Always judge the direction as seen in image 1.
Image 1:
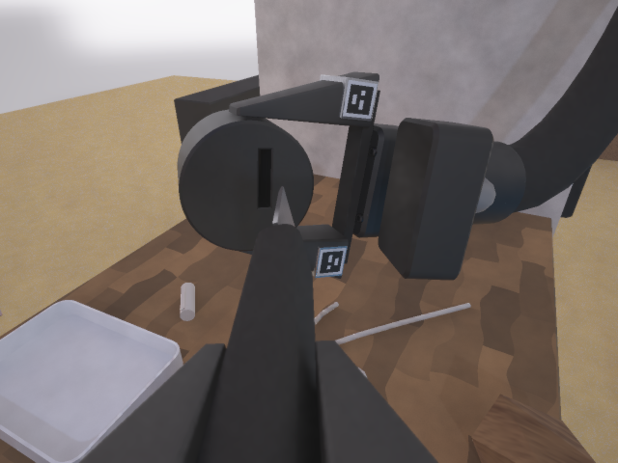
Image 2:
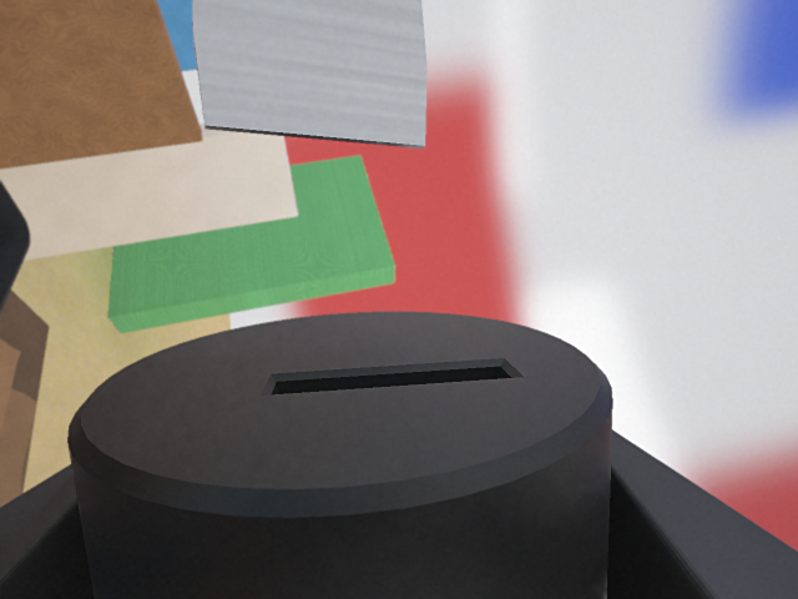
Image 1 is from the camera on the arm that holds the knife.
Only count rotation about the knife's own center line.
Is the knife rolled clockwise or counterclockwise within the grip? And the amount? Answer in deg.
12.8° counterclockwise
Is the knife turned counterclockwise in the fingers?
yes
